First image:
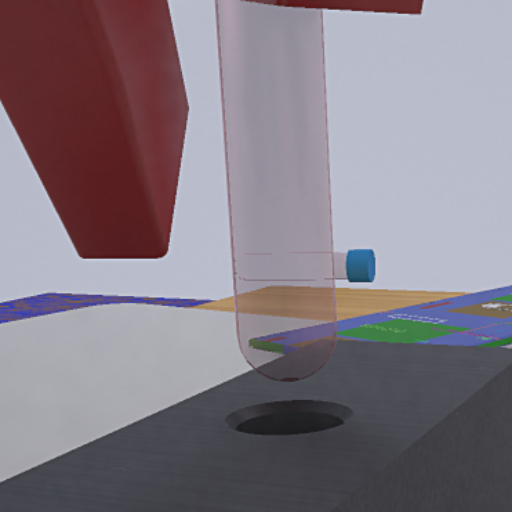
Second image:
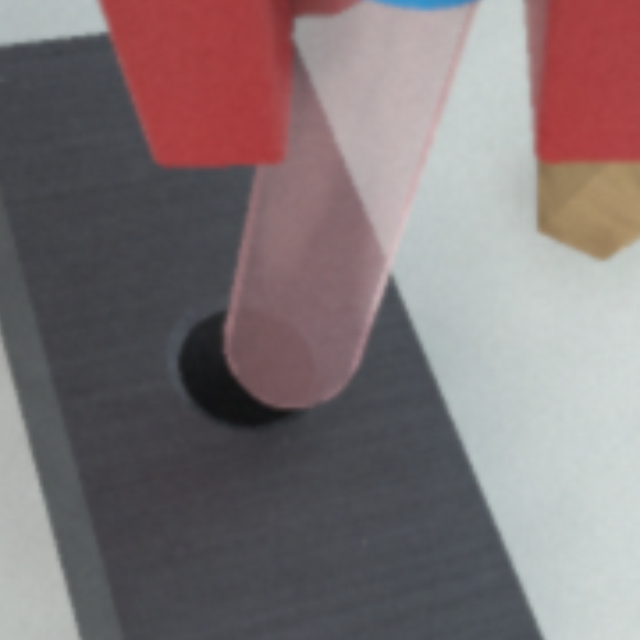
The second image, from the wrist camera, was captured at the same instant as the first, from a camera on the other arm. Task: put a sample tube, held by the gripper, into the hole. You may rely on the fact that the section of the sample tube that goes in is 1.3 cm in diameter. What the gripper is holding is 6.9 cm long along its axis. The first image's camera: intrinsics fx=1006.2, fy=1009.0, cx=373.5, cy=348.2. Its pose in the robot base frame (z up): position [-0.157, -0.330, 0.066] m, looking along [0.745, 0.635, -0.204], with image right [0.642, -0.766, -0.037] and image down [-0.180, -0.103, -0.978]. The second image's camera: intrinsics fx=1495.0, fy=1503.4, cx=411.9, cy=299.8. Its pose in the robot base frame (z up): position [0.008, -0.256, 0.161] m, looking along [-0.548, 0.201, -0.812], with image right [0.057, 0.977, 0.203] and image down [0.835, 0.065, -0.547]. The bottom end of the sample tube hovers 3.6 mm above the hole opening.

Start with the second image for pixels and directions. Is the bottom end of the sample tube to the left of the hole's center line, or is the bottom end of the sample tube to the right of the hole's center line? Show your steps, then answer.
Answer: Lower end at (285, 373), hole at (248, 359)
Gap along the axis ≈ 3.6 mm
Pushed straight in, it lands at (280, 392)
Its miss has a component of 38.7 px to the right
Scale that way ≈ 10.05 px/mm
Offset = 38.7 / 10.05 = 3.9 mm
Answer: Right
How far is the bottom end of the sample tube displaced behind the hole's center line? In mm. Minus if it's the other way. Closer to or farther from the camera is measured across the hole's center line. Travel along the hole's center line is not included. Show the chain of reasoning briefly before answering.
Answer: The second image: lower end at (285, 373), hole at (248, 359)
The first image: lower end at (289, 379), hole at (289, 416)
Let g be the gap along the axis, d the offset away from the second image's camera, and s the offset to the right in the second image
s ≈ 3.9 mm
In the second image it looks -0.6 mm out along the axis: 0.53 g + 0.85 d - 0.02 s = -0.6
In the first image it looks 4.8 mm out along the axis: 0.96 g - 0.14 d + 0.22 s = 4.8
Solving: g = 3.7 mm, d = -2.9 mm
Answer: -2.9
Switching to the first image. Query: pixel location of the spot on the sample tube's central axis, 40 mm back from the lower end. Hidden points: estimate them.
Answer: (272, 61)
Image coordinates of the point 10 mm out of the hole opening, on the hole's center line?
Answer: (284, 338)
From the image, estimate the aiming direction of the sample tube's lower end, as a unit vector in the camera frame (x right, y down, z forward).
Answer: [0.04, 0.98, 0.20]
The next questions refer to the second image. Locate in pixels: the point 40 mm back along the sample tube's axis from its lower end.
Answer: (356, 104)
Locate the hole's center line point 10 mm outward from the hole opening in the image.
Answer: (260, 304)
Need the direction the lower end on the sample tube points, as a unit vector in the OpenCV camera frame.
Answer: [-0.20, 0.55, 0.81]
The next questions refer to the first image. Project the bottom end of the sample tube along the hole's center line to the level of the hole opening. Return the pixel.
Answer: (291, 406)
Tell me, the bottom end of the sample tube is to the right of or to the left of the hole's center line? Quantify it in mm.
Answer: Right, 0.3 mm
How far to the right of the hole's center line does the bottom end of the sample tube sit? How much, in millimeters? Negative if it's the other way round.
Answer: 0.3
